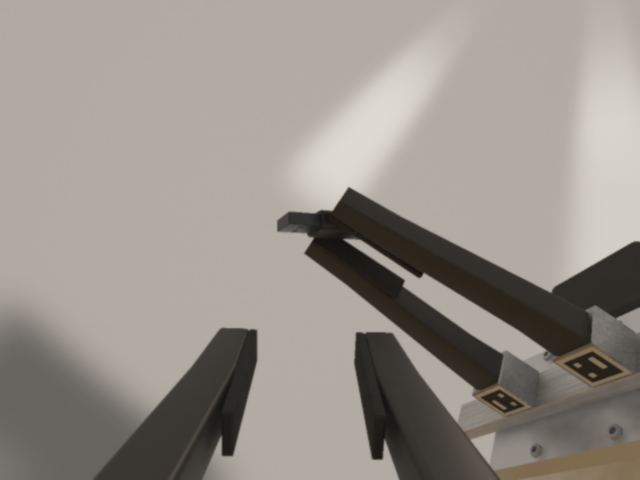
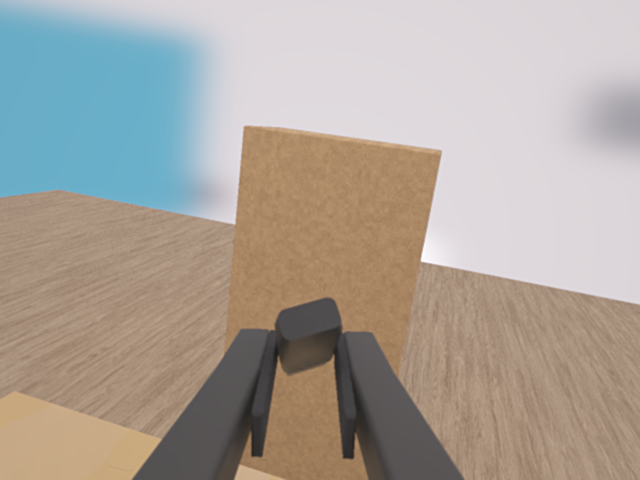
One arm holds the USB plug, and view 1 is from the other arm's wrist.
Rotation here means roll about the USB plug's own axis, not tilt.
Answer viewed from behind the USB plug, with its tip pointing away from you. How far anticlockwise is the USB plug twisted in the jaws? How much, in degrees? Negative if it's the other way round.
+18.6
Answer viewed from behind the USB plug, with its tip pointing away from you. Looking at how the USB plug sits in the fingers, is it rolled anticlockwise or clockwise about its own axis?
Anticlockwise
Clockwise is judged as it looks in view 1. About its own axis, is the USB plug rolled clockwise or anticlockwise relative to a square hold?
Clockwise
